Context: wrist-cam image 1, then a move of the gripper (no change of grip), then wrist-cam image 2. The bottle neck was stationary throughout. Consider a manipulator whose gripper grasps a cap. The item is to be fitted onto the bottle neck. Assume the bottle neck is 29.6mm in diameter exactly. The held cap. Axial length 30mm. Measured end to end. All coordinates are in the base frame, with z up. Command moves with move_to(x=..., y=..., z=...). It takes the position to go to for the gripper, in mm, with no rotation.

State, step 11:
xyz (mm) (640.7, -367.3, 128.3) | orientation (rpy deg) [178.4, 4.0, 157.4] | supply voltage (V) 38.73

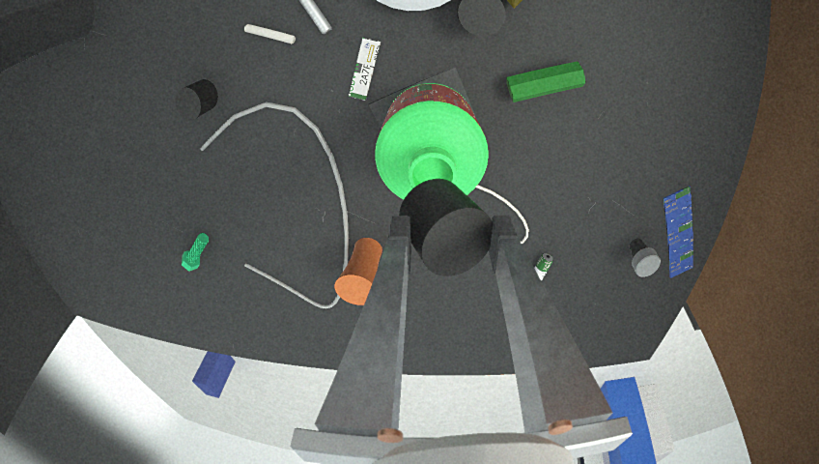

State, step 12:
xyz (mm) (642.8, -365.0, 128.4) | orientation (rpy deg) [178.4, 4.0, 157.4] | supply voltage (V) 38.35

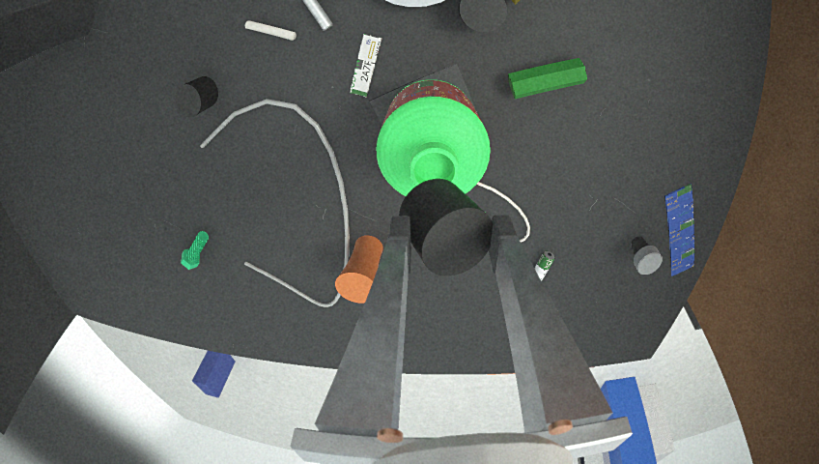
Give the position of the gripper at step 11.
(640.7, -367.3, 128.3)
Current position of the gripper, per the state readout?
(642.8, -365.0, 128.4)
